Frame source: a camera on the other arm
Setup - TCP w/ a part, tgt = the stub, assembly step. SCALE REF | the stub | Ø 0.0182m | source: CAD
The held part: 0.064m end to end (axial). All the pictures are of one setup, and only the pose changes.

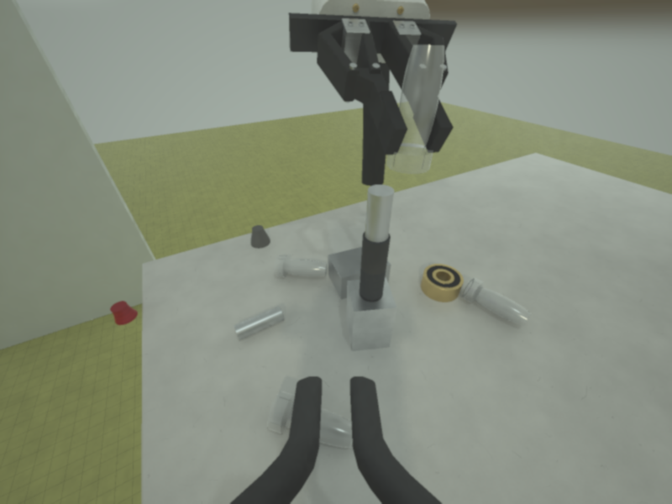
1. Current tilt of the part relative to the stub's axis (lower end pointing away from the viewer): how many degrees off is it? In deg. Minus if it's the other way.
-3
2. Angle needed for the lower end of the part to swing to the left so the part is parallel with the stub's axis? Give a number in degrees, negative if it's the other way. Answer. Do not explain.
-1
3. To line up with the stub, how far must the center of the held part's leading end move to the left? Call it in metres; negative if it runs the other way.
0.0158
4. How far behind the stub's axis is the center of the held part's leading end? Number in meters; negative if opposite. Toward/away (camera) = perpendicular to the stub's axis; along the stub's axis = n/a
0.0043
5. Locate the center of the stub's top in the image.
[380, 190]

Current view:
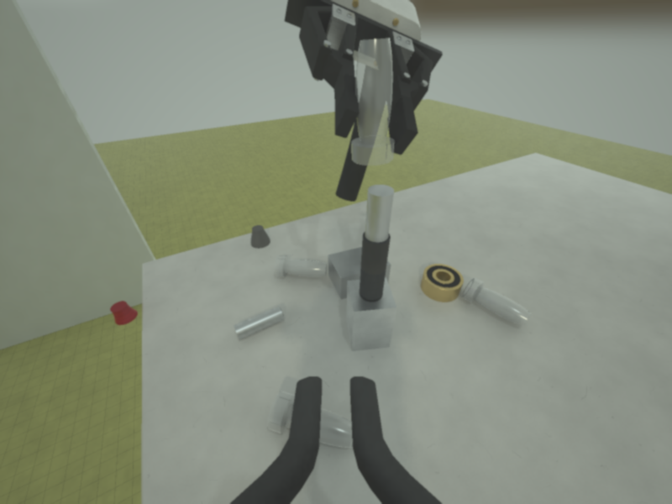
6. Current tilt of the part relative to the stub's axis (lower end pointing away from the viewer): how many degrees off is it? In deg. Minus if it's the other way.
-1
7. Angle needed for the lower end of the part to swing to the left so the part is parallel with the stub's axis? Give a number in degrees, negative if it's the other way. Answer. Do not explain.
3
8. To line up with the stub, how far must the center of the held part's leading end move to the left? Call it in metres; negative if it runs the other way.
-0.0077
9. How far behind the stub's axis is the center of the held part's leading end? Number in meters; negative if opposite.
0.0076
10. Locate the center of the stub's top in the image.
[380, 190]

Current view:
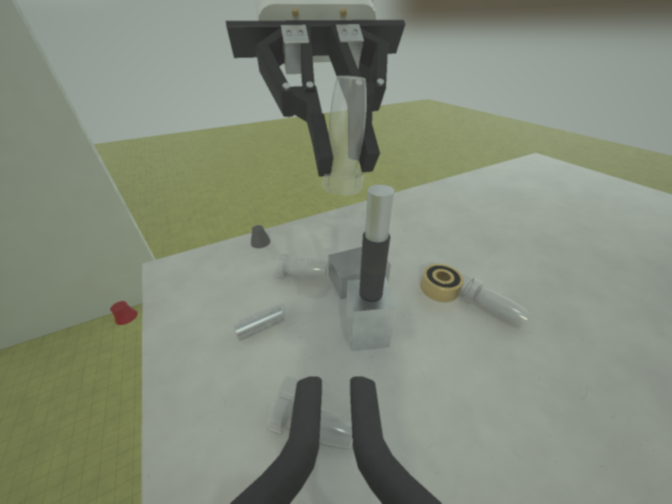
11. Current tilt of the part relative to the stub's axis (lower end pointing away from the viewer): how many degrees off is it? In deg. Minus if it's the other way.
-2
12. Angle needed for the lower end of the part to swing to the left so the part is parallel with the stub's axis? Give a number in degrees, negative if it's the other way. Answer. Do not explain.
-4
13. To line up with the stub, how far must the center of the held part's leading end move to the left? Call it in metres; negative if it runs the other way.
-0.0273
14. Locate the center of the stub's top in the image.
[380, 190]

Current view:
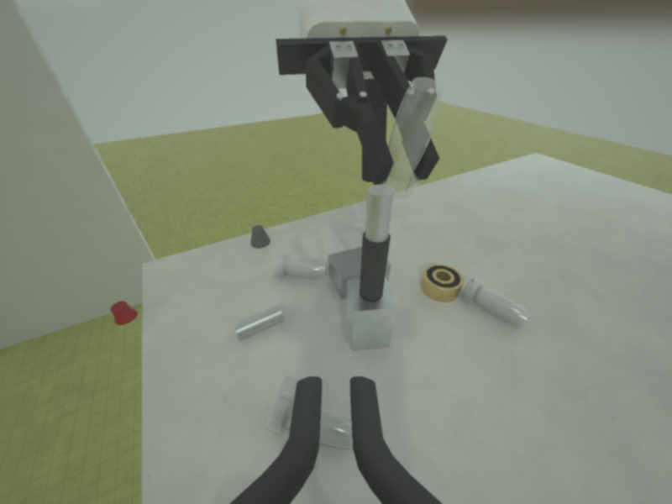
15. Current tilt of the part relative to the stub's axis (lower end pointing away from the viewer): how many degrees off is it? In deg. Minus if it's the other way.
15
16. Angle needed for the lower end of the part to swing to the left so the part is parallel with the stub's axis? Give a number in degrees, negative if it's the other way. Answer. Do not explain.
-9
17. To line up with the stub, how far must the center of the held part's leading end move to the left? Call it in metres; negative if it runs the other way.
0.0081
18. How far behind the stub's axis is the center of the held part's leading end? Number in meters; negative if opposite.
-0.0014
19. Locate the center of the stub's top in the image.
[380, 190]

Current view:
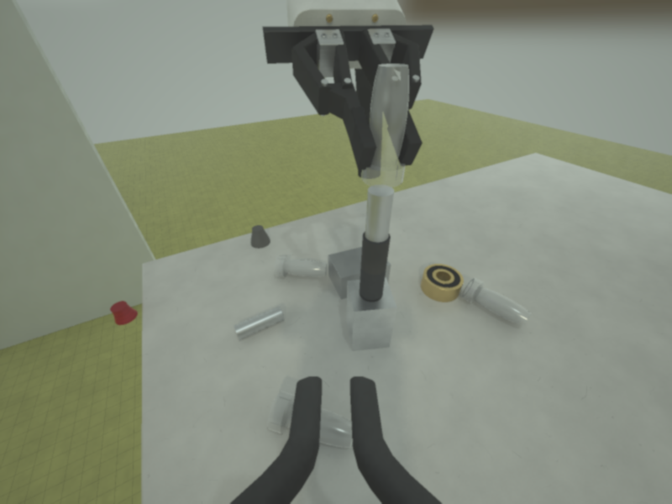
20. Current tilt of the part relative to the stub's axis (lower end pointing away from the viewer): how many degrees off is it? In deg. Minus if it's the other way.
0
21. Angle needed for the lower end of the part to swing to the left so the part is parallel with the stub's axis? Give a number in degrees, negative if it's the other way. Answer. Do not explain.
0
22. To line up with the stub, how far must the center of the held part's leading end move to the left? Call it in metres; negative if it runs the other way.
0.0000
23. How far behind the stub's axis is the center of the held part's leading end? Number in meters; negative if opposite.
0.0000
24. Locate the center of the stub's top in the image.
[380, 190]

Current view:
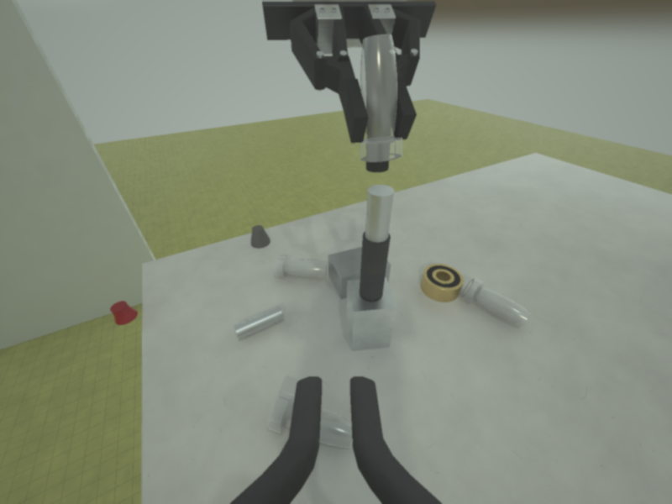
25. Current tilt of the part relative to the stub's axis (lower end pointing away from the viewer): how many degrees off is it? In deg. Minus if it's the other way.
-9
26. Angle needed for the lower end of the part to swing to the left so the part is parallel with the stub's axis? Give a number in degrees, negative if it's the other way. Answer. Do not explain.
7
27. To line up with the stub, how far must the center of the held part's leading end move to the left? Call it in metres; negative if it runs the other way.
-0.0021
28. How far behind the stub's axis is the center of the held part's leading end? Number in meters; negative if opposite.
0.0053
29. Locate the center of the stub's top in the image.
[380, 190]

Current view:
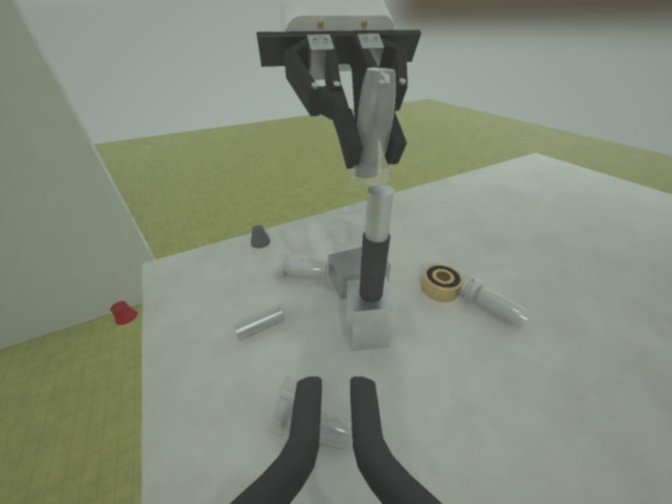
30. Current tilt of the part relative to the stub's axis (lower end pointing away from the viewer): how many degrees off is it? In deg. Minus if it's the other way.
0
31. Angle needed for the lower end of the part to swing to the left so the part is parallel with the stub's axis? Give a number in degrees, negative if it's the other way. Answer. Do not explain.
-3
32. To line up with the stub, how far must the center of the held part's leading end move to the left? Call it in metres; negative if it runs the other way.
-0.0095
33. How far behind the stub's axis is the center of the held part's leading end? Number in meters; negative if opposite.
0.0081
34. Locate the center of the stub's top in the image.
[380, 190]

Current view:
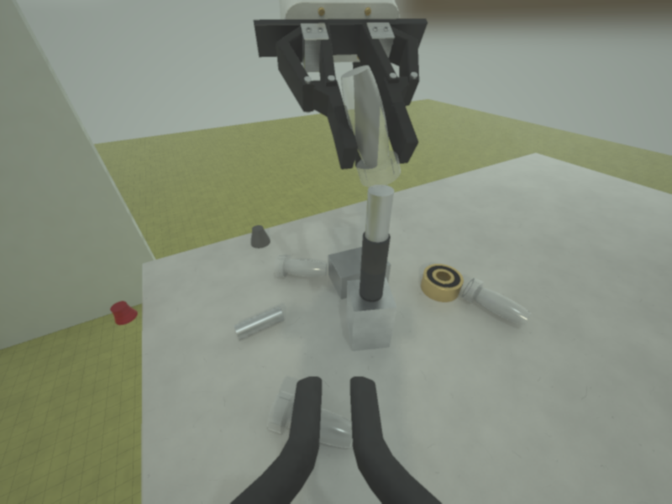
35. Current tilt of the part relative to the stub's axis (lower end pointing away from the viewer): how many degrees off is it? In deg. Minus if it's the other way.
7
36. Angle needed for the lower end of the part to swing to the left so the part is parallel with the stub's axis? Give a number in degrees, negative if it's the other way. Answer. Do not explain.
17
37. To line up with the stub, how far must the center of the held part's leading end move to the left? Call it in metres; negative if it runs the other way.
-0.0013
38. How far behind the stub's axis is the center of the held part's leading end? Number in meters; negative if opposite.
0.0034
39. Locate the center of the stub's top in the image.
[380, 190]
